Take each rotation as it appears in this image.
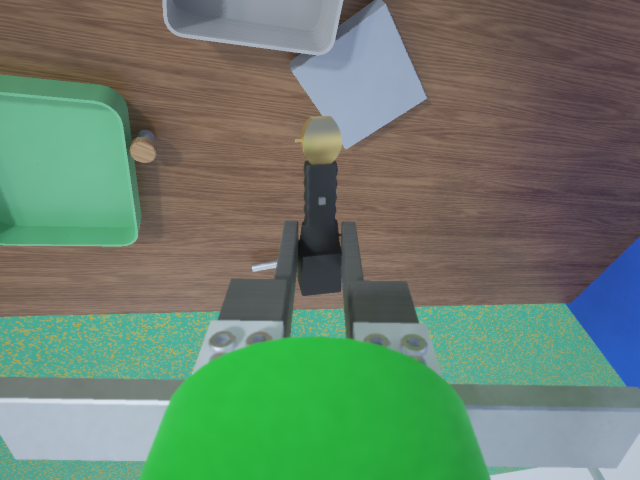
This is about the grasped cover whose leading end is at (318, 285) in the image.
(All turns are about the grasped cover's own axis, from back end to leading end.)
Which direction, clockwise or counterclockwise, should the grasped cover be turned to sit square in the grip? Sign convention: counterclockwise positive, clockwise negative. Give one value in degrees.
-12
